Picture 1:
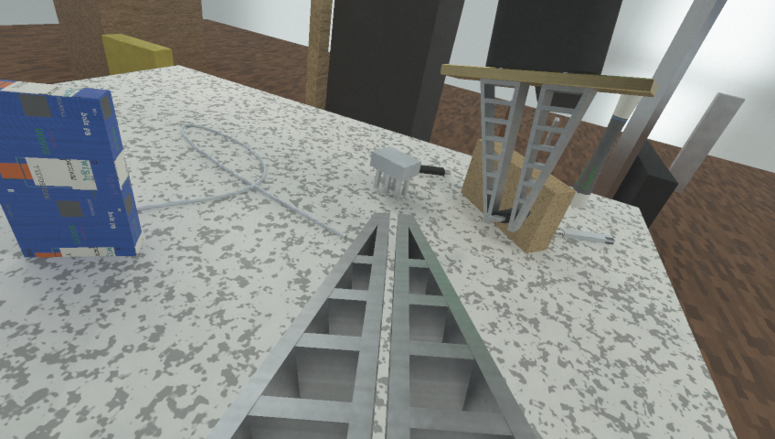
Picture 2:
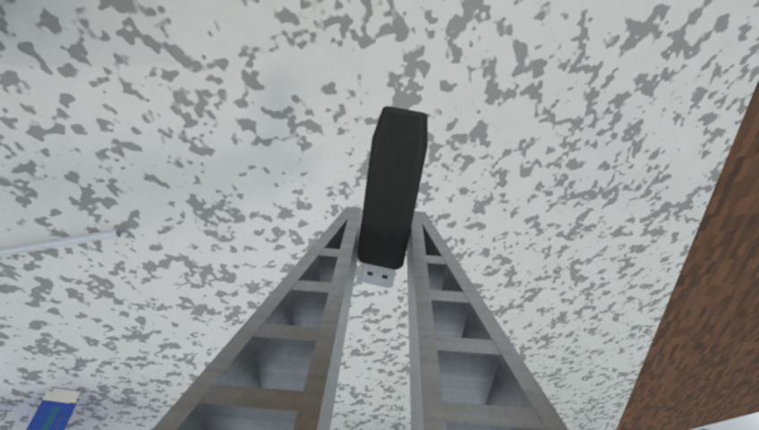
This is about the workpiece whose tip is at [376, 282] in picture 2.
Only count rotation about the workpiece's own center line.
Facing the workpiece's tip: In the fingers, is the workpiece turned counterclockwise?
yes
